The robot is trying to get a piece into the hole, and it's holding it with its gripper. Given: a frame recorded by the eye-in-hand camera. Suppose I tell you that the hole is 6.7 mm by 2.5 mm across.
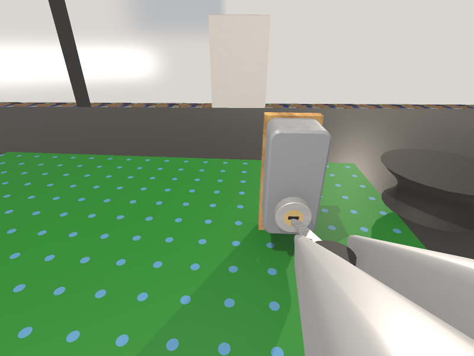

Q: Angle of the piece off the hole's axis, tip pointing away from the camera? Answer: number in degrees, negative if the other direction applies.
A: 1

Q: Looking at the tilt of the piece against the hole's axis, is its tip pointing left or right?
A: Left

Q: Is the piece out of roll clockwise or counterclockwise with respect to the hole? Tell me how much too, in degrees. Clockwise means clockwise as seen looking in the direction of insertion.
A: Hard to tell from this view: probably between 18 degrees clockwise and 11 degrees counterclockwise. I'd look again from closer, or from another side.

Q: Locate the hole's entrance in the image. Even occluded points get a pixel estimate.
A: [293, 218]

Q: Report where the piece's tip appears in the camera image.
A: [292, 220]

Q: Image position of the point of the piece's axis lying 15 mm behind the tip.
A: [305, 232]

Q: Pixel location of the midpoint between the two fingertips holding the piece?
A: [325, 250]

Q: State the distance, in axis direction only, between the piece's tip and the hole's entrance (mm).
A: 2.3 mm

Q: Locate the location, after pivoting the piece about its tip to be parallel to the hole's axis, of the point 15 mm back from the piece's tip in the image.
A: [296, 235]

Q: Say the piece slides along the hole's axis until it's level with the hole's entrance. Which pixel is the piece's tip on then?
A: [291, 218]
